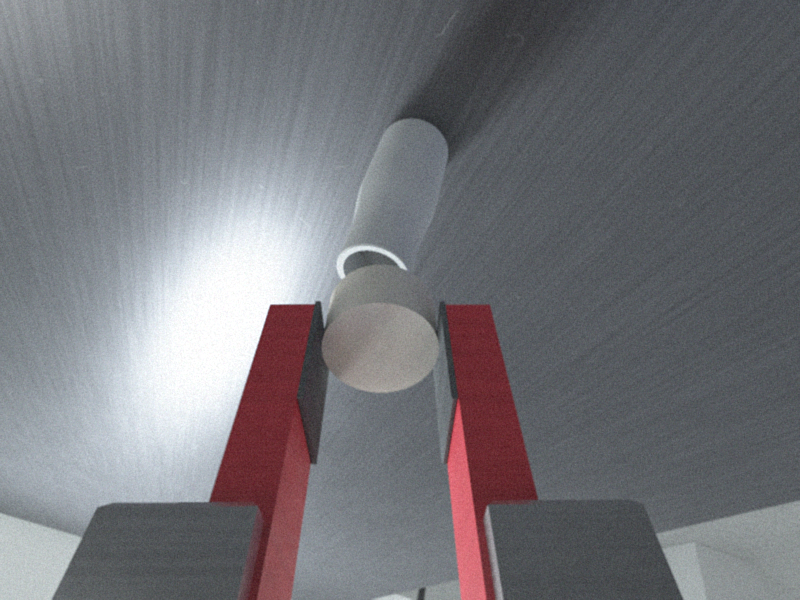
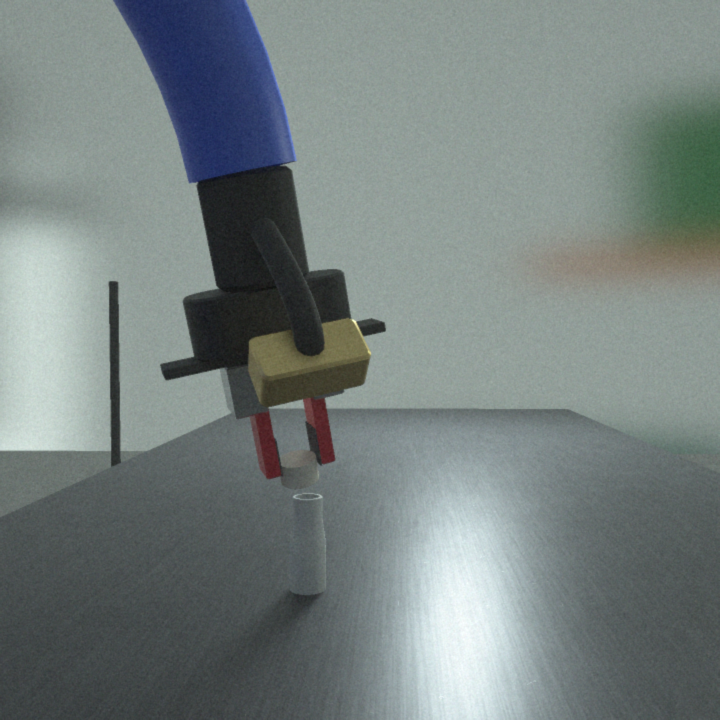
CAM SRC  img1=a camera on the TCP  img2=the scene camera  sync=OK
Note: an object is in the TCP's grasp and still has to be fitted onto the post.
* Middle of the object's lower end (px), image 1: [381, 308]
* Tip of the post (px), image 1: [373, 273]
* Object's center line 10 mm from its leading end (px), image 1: [380, 337]
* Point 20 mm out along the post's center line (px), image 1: [350, 340]
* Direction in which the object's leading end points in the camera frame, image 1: [-0.02, -0.56, 0.83]
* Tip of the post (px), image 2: [307, 496]
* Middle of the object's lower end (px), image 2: [300, 479]
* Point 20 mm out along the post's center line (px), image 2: [307, 463]
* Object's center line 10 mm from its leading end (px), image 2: [297, 464]
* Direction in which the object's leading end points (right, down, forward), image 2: [0.11, 0.94, 0.32]
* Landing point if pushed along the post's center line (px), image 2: [300, 497]
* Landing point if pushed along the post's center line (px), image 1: [391, 276]

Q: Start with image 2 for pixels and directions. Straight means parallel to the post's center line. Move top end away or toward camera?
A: away

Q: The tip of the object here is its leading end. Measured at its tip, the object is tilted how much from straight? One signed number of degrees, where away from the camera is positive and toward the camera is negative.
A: +17°

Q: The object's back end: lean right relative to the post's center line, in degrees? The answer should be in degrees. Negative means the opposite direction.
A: -8

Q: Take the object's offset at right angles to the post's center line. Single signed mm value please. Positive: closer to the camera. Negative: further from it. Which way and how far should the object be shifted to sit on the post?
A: -1

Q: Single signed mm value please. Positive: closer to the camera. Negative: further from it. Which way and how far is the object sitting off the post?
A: 1
